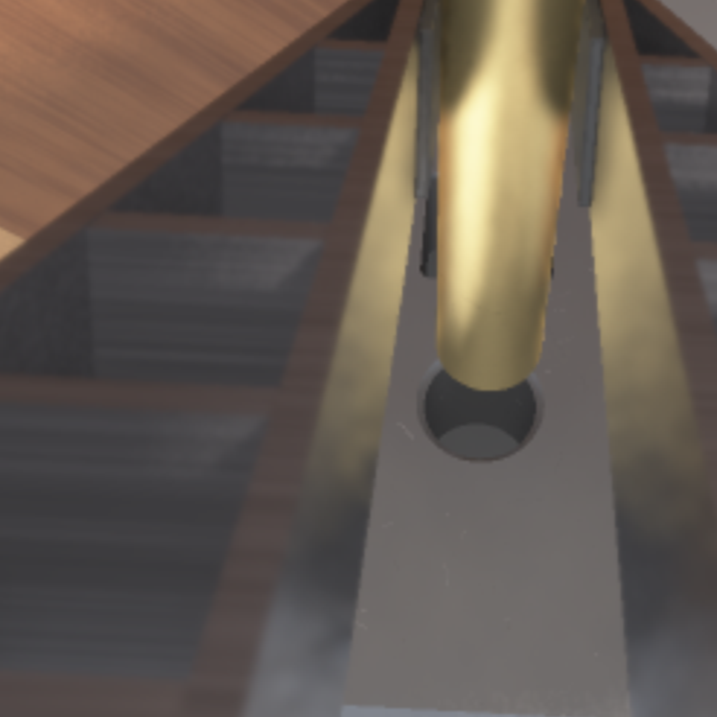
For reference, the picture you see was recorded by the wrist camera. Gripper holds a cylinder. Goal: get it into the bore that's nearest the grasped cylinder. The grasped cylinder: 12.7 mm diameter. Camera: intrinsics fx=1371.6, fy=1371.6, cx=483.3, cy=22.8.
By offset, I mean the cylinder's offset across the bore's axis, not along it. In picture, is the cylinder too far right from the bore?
Yes
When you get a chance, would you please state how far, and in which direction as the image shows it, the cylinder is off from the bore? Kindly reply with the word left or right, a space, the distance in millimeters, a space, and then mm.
right 1 mm
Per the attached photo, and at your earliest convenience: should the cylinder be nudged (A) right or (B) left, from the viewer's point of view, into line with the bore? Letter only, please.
B
